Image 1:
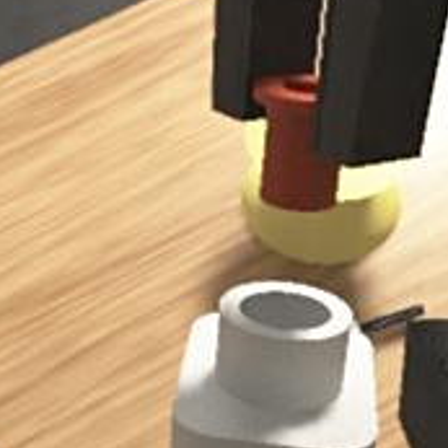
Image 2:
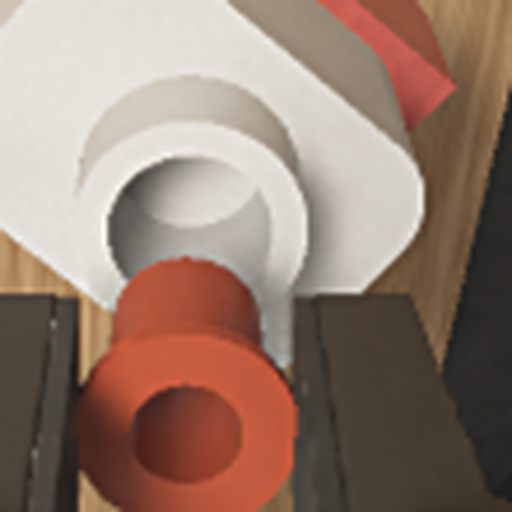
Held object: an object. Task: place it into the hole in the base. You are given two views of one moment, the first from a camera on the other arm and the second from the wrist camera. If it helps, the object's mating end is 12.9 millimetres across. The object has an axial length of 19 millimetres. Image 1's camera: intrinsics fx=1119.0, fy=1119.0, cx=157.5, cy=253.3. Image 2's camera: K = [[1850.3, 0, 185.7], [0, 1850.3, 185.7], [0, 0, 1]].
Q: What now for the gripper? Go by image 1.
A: It's lined up and straight, so push it straight in.
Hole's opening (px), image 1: [285, 309]
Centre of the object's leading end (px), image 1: [297, 198]
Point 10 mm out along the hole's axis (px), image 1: [291, 255]
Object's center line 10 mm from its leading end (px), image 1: [304, 140]
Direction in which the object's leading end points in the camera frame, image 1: [-0.05, 0.92, 0.38]
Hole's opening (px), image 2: [189, 232]
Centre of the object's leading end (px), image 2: [186, 324]
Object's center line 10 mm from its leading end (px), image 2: [186, 380]
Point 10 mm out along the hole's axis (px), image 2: [189, 277]
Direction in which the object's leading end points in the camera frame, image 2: [0.00, -0.39, 0.92]
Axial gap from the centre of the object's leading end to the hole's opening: 20 mm
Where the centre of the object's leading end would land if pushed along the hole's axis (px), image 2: [186, 229]
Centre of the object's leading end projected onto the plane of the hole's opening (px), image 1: [285, 308]
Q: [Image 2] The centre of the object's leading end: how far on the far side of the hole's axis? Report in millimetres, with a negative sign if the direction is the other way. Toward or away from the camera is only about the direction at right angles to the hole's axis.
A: 0
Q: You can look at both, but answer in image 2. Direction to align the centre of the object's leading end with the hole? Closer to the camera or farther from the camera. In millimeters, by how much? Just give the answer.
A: 0 mm
